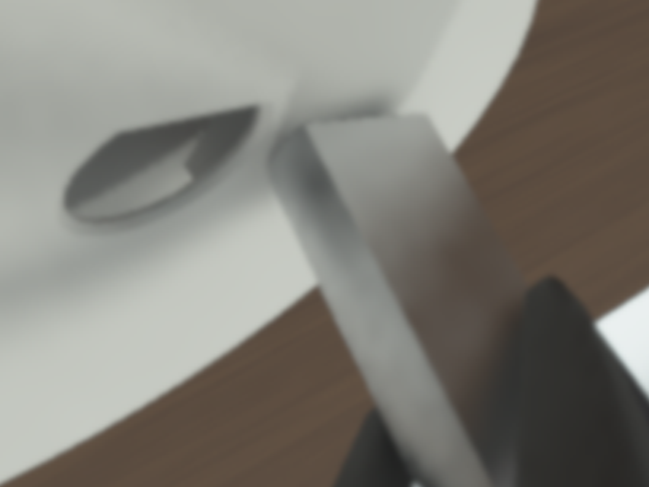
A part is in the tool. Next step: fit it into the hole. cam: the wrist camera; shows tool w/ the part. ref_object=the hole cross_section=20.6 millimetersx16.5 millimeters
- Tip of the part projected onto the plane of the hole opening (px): [337, 131]
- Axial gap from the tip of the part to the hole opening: 2.5 mm
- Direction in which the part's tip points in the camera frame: [-0.48, -0.76, 0.45]
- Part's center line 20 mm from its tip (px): [427, 293]
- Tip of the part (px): [349, 147]
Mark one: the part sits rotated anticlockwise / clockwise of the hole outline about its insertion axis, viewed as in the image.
anticlockwise
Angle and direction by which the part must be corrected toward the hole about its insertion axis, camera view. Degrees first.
7° clockwise
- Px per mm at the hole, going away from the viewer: 4.5
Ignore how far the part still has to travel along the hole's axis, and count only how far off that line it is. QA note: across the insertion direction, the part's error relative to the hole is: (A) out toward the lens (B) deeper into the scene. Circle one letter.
B
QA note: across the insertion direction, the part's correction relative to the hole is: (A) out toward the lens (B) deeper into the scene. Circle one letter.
A
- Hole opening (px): [170, 162]
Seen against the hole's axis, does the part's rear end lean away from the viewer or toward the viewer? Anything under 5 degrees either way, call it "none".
Toward
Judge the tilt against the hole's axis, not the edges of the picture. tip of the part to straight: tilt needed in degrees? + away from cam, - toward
-11°
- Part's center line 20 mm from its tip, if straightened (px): [451, 290]
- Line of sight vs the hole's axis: 66 degrees
